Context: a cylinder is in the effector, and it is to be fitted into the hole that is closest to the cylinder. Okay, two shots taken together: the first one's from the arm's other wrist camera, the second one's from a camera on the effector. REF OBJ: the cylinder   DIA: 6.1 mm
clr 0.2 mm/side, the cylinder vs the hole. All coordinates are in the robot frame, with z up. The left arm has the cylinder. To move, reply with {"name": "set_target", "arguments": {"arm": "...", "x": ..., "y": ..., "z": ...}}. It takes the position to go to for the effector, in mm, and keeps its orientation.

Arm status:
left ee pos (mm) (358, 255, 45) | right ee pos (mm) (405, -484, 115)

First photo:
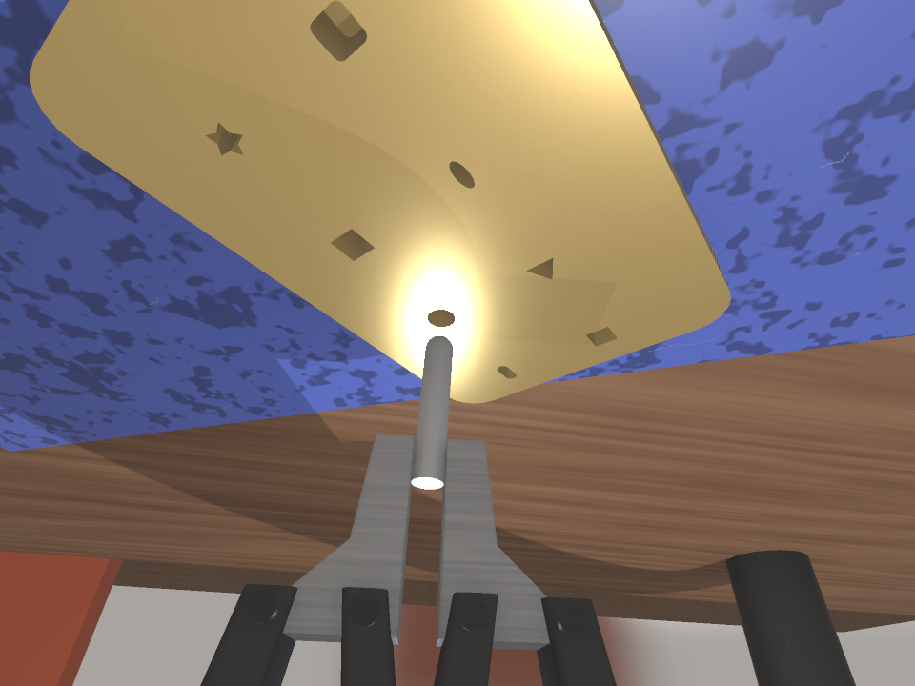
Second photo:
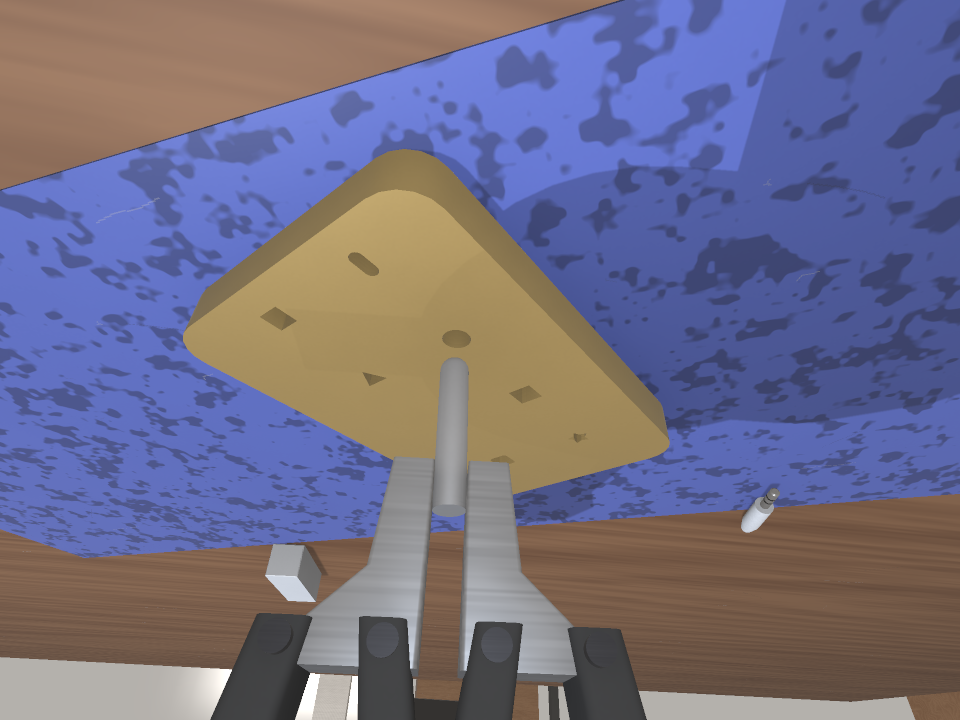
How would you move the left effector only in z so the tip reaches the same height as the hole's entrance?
{"name": "set_target", "arguments": {"arm": "left", "x": 358, "y": 255, "z": 39}}
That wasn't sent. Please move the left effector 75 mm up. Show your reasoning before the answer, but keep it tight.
Now at (358, 255, 45)
Move by (0, 0, 75)
x: 358 + 0 = 358
y: 255 + 0 = 255
z: 45 + 75 = 120
Answer: {"name": "set_target", "arguments": {"arm": "left", "x": 358, "y": 255, "z": 120}}
